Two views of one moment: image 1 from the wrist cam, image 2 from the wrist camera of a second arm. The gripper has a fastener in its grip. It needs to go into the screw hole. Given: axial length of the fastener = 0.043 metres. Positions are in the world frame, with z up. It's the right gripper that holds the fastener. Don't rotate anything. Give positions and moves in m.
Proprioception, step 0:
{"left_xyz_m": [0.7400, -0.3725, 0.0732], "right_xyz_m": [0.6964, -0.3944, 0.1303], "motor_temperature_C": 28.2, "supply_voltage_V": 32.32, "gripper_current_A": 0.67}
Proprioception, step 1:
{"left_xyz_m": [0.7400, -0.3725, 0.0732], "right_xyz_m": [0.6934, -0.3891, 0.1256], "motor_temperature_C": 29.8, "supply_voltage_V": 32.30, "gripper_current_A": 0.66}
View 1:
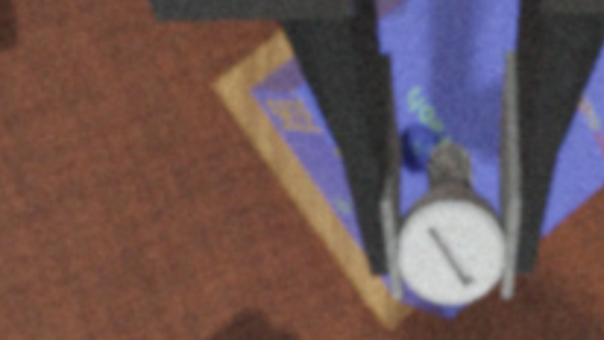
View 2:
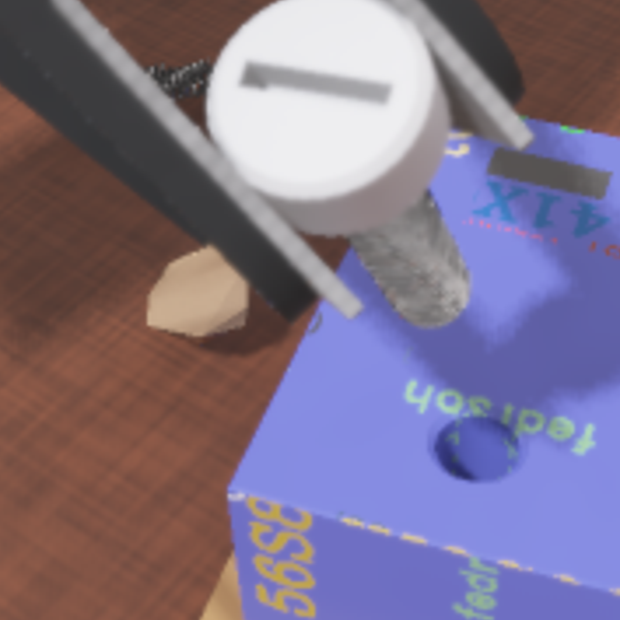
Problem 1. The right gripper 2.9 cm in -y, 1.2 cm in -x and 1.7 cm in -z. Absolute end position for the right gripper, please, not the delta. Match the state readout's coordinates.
[0.6814, -0.4181, 0.1086]

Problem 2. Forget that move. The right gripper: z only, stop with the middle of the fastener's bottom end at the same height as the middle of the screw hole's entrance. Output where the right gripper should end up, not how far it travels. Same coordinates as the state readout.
[0.6934, -0.3891, 0.0955]

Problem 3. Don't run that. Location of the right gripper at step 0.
[0.6964, -0.3944, 0.1303]
